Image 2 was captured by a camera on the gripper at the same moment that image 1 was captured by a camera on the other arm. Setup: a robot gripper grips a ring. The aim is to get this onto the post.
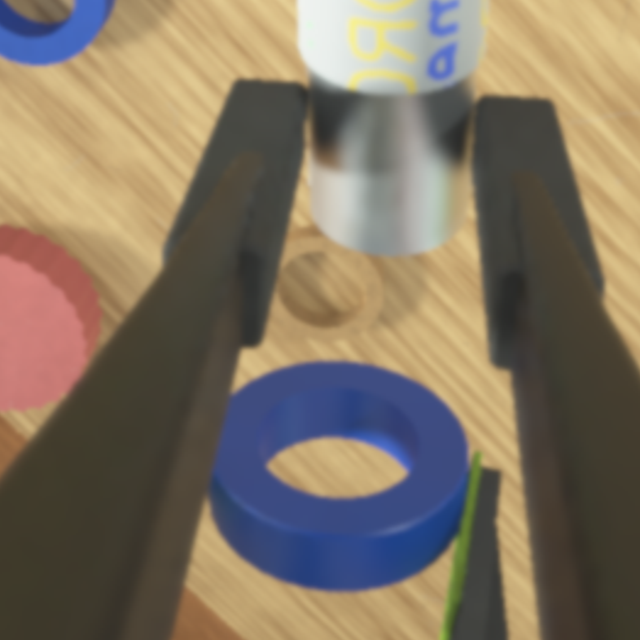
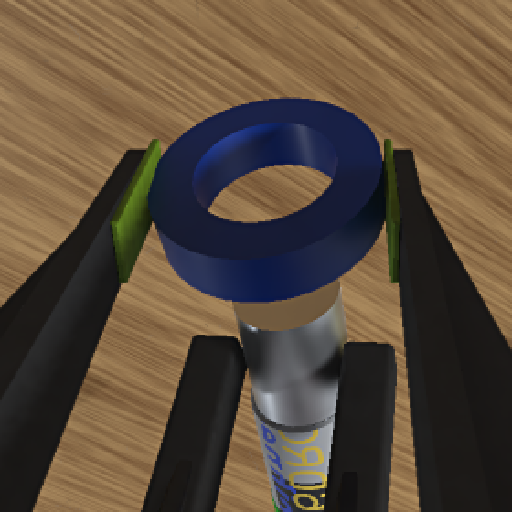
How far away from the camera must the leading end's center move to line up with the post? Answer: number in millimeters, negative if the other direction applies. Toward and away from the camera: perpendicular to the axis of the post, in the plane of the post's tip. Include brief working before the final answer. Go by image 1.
Image 1: leading end at (338, 439), post at (388, 202)
Image 2: leading end at (275, 211), post at (286, 290)
Let g be the gap along the axis, d the offset away from image 1's camera, and s the offset to the right in image 1
s ≈ -6.1 mm
In image 1 it looks 29.4 mm out along the axis: 0.77 g - 0.63 d - 0.02 s = 29.4
In image 2 it looks 11.1 mm out along the axis: 0.77 g + 0.6 d + 0.24 s = 11.1
Solving: g = 26.9 mm, d = -13.6 mm
Answer: +13.6
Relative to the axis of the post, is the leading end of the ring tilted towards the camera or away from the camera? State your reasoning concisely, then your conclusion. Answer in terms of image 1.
Leading end at (338, 439)
10 mm back along its center line: (335, 501)
If it were straight, that would be at (338, 492)
The difference has a component of 10.6 px towards the camera
At about 6.51 px/mm, that's 10.6 / 6.51 = 1.6 mm
Its tail end leans asin(1.6 / 10) = 9° that way, so its leading end points away from the camera
Answer: Away
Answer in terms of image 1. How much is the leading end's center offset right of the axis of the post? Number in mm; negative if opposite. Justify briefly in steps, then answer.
Leading end at (338, 439), post at (388, 202)
Gap along the axis ≈ 26.8 mm
Pushed straight on, it lands at (336, 277)
Its miss has a component of 51.7 px left
Scale that way ≈ 8.54 px/mm
Offset = 51.7 / 8.54 = 6.1 mm
Answer: -6.1
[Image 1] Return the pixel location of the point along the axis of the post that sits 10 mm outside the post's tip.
(387, 264)
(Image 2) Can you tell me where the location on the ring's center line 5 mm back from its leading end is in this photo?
(269, 186)
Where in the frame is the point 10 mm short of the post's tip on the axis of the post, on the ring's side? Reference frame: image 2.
(277, 245)
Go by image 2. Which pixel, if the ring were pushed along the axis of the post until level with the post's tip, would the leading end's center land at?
(301, 350)
